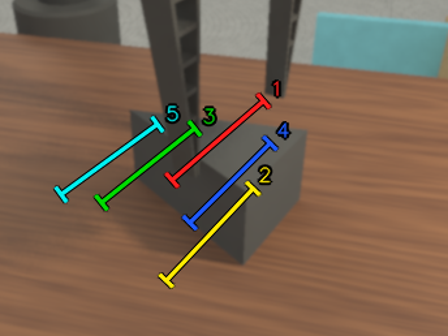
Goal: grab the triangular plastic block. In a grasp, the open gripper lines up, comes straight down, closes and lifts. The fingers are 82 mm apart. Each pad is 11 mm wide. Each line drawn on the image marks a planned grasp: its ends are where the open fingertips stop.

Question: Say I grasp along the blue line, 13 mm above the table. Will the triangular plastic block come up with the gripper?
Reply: Yes
